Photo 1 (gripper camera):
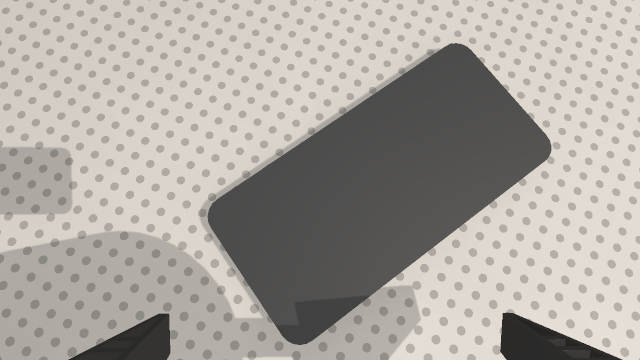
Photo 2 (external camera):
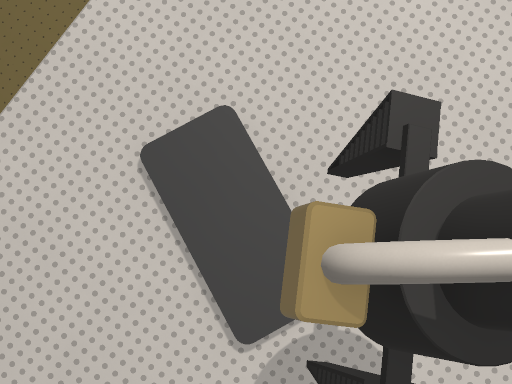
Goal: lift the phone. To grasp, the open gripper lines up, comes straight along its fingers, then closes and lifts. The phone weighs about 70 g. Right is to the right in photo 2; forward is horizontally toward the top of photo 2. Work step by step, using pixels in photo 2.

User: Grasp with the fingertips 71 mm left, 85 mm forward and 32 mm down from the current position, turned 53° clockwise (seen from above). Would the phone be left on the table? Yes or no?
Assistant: Open fingertips: (139, 180) and (284, 100)
Their height above the table: 4 mm
Way in: clear.
The fingers overlap it by 7 mm from their tips.
Width at the pads: 70 mm
Once gripped, the pads press on it head-on.
Weight: about 70 g
Center of mass: (235, 222)
The pads can hold that.
Answer: No
